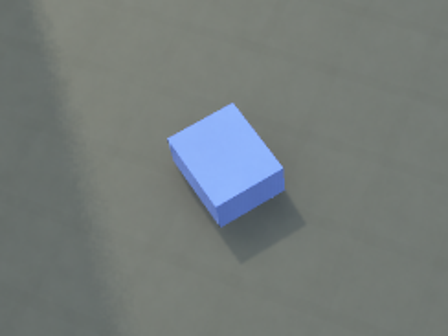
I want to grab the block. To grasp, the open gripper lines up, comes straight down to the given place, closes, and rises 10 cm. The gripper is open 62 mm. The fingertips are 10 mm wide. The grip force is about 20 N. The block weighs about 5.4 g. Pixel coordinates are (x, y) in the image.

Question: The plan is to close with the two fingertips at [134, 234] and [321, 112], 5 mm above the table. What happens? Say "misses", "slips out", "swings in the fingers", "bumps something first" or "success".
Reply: success
